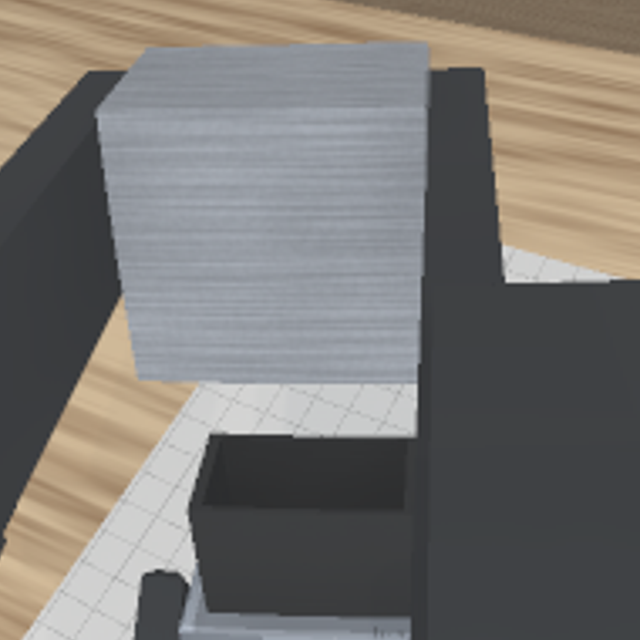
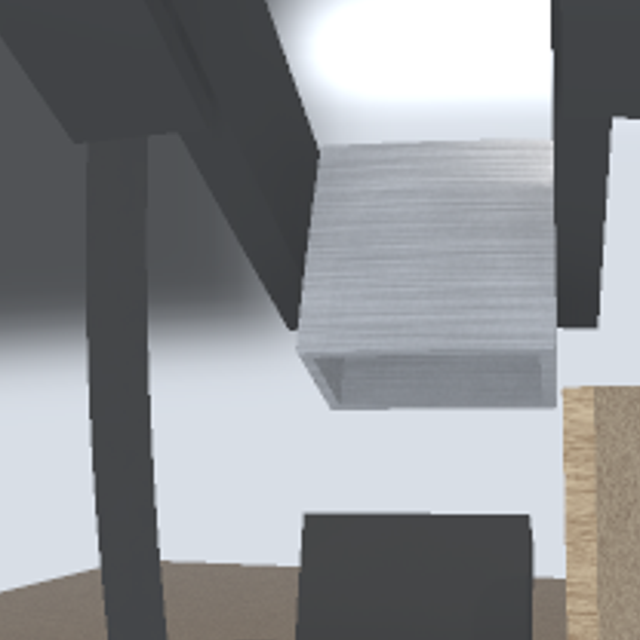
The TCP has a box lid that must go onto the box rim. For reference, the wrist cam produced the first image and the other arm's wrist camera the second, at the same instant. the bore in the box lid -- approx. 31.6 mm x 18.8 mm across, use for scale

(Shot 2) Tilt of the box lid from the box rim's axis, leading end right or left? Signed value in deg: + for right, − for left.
+0.4
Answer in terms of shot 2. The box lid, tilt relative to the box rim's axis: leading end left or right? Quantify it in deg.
Right, 0.4 degrees
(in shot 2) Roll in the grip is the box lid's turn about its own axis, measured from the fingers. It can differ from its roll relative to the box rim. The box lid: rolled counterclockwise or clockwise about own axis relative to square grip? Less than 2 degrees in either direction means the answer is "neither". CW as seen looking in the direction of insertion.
neither
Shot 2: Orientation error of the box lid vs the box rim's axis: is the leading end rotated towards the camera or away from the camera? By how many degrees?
Towards, 0.1 degrees
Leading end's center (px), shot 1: [295, 335]
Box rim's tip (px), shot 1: [307, 473]
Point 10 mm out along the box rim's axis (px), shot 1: [301, 414]
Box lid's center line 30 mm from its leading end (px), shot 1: [275, 114]
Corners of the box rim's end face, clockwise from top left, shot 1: [209, 433], [420, 435], [418, 515], [186, 509]
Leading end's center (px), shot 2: [433, 381]
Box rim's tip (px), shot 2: [423, 530]
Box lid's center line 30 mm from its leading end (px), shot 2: [443, 207]
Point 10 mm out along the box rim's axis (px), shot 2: [426, 462]
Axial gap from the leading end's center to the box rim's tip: 23 mm
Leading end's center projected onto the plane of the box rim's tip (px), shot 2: [425, 530]
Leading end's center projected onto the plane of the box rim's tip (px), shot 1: [309, 473]
